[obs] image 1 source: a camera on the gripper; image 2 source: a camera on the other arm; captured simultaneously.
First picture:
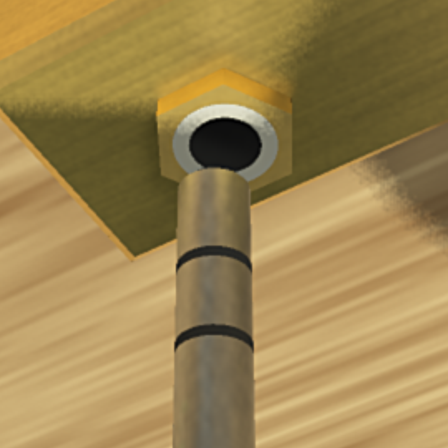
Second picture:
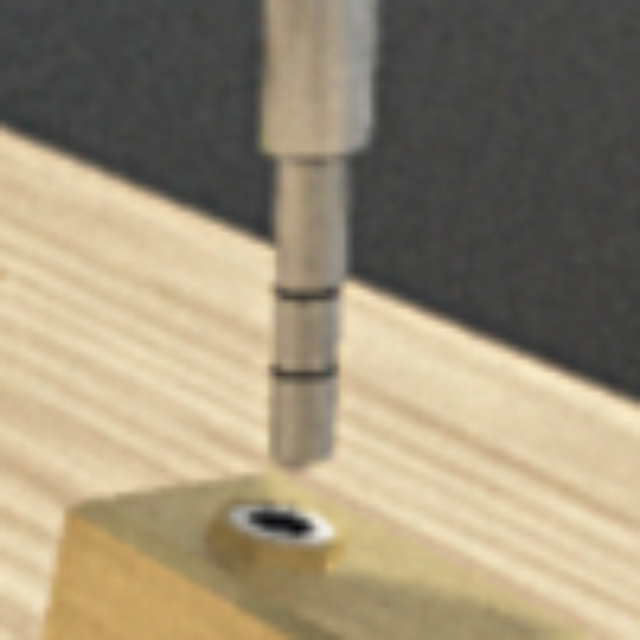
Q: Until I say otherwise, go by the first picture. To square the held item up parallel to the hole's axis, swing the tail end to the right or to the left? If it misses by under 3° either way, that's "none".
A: none
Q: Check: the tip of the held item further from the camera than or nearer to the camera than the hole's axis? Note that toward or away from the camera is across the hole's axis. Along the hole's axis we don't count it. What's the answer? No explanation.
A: nearer
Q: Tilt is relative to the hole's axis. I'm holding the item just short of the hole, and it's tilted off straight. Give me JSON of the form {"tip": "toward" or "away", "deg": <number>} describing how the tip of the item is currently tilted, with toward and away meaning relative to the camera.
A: {"tip": "toward", "deg": 11}
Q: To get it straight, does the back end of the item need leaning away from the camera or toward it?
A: Toward the camera
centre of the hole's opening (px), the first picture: (225, 145)
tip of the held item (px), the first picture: (214, 182)
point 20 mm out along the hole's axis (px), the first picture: (222, 304)
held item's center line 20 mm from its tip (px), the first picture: (214, 383)
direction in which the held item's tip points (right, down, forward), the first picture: [0.00, -0.77, 0.64]
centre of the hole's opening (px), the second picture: (281, 523)
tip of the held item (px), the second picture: (300, 461)
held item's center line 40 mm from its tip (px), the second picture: (320, 25)
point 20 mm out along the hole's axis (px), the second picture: (330, 317)
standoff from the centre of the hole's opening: 5.9 mm
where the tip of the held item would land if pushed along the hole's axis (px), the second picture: (286, 520)
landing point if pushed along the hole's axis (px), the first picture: (215, 139)
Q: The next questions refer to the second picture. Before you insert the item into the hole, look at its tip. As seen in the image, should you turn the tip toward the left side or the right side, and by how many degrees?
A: The left side, 11 degrees
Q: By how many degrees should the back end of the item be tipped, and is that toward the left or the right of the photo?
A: 11°, toward the right.
